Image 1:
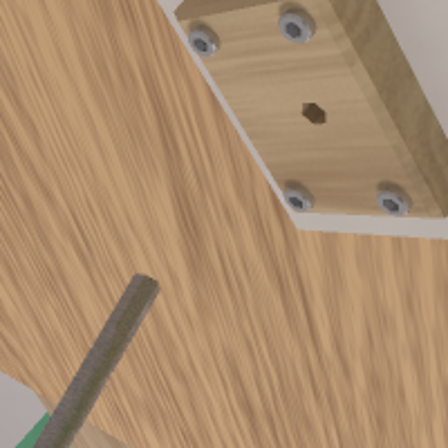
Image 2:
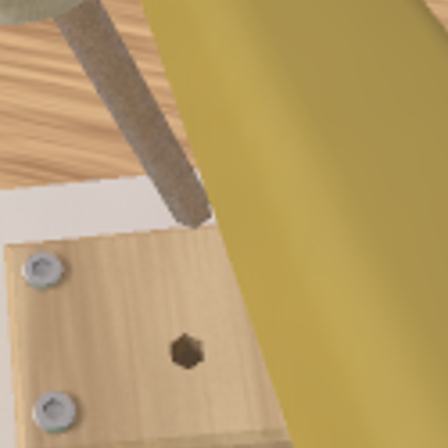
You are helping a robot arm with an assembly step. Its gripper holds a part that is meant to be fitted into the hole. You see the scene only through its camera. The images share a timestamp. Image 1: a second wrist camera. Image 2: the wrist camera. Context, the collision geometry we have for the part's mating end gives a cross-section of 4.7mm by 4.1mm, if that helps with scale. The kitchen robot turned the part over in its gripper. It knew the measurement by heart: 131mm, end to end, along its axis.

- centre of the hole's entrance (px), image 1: (313, 113)
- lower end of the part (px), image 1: (148, 280)
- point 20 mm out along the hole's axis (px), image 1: (238, 197)
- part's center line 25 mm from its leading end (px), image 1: (68, 417)
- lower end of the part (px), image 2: (193, 210)
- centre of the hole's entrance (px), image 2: (187, 351)
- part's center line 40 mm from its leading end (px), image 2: (104, 56)
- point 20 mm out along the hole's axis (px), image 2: (181, 289)
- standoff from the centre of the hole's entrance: 41.1 mm
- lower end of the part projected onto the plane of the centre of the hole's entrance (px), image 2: (203, 350)
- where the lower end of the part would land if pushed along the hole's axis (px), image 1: (308, 102)
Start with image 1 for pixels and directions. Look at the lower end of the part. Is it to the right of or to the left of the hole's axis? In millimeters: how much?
left, 1.8 mm
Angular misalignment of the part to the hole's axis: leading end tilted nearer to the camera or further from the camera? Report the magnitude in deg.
nearer, 3°
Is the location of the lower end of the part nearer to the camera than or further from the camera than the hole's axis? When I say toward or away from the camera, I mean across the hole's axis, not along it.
nearer
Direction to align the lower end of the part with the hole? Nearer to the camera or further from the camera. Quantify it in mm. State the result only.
further, 1.3 mm
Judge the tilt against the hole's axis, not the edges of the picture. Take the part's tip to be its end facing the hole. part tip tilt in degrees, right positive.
-11
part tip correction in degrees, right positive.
11
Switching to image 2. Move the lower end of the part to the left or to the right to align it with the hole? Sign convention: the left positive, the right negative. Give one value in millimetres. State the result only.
+2.2
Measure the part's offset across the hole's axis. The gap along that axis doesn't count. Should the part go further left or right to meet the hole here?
left
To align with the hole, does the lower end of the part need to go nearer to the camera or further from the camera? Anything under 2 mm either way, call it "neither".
neither
